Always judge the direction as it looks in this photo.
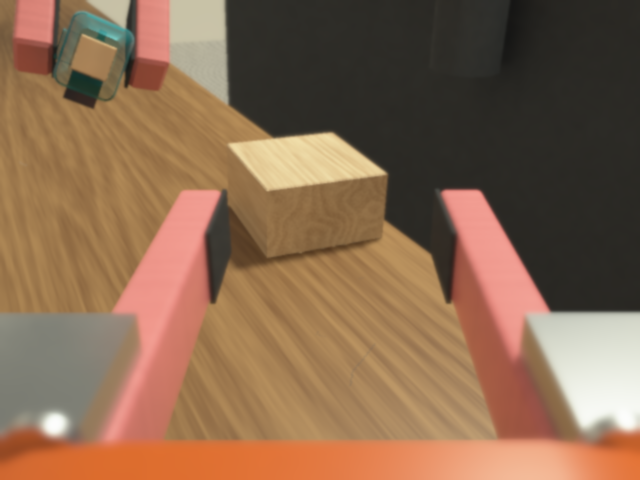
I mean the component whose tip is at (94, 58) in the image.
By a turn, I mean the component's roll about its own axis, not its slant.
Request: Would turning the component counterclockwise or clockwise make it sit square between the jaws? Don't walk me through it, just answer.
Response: Counterclockwise

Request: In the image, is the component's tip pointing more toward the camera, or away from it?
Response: Toward
